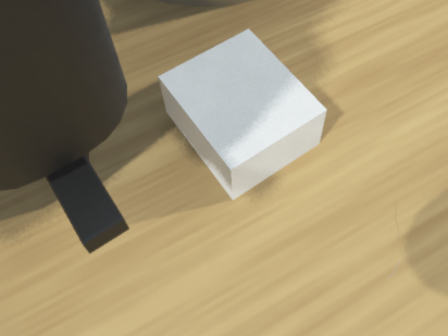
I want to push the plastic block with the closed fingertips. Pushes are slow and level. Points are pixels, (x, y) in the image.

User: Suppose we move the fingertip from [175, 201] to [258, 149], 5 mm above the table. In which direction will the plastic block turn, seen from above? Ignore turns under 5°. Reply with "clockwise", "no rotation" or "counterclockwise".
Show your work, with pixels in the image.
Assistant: In the image, it goes mostly right.
The center of mass is at [241, 111]. Projected to the push's height, it's at [241, 120].
The push's line passes below the center of mass.
Pushing right, below the center of mass, turns it counterclockwise.
Answer: counterclockwise
